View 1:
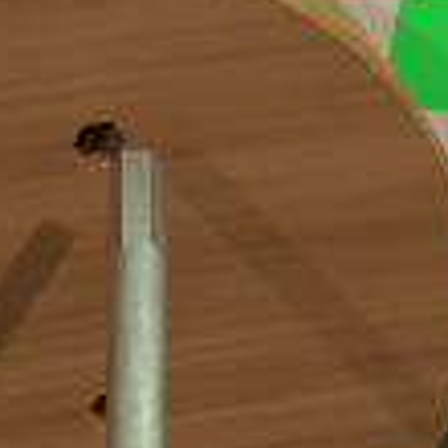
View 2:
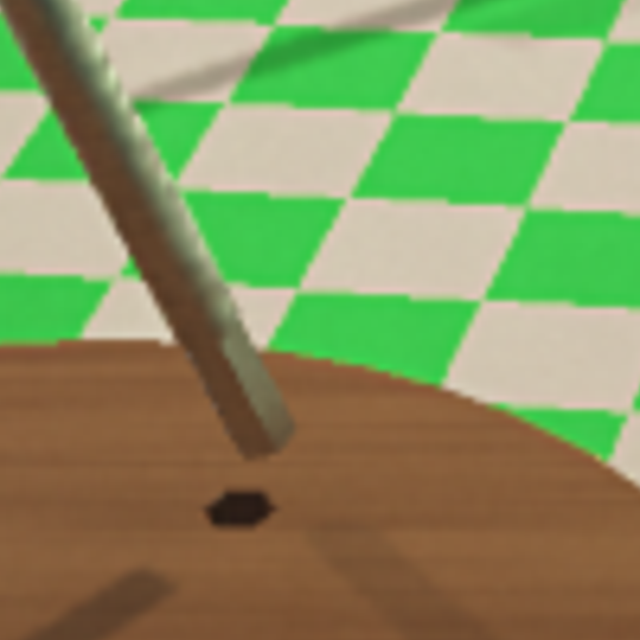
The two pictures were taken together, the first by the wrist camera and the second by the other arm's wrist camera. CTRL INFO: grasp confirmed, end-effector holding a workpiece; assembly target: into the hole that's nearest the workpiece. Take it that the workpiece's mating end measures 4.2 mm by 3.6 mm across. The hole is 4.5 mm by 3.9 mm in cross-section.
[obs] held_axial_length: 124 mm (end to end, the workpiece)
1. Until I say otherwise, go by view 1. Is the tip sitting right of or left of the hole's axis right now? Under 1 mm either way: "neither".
right

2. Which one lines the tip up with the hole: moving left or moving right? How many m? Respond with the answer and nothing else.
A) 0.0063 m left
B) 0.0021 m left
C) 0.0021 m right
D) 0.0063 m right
B

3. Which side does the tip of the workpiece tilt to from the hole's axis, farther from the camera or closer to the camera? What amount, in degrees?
10.5° closer

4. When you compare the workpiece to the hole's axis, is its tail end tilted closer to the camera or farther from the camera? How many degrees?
10.5° farther
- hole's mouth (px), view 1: (98, 145)
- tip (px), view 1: (136, 163)
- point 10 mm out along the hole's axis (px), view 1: (126, 211)
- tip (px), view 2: (266, 438)
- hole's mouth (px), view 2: (239, 508)
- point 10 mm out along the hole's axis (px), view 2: (223, 366)
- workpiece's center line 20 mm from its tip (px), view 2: (143, 204)
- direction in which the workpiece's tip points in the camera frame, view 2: [0.29, 0.72, 0.63]
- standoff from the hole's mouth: 0.0045 m
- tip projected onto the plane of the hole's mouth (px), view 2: (273, 502)
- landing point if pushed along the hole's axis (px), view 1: (123, 134)

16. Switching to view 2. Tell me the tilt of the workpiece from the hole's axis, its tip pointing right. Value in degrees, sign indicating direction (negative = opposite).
16.0
